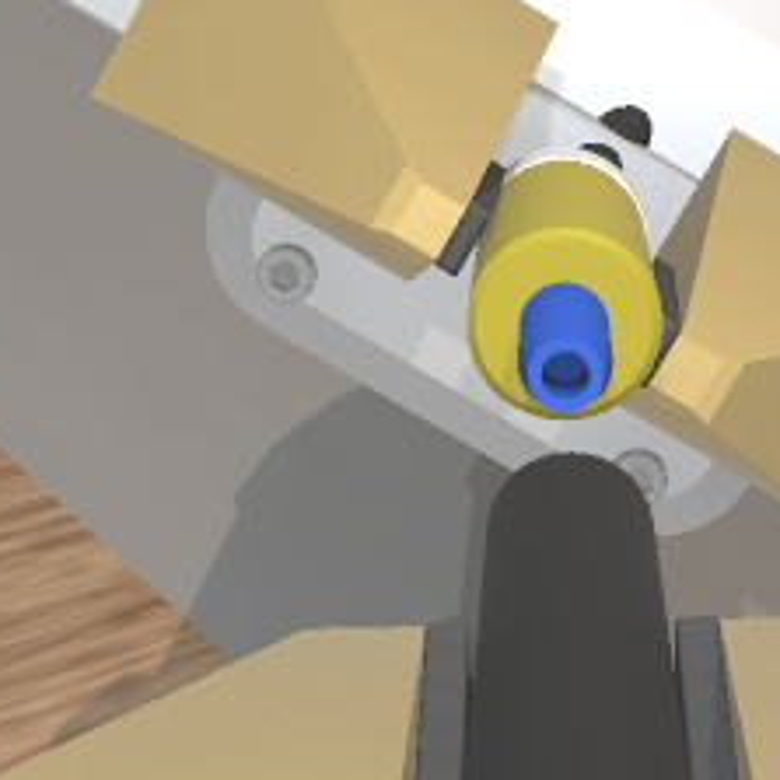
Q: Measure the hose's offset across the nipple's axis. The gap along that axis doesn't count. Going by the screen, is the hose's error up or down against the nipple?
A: The error is down on the screen.

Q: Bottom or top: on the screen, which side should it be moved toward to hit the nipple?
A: top

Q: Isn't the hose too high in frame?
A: No
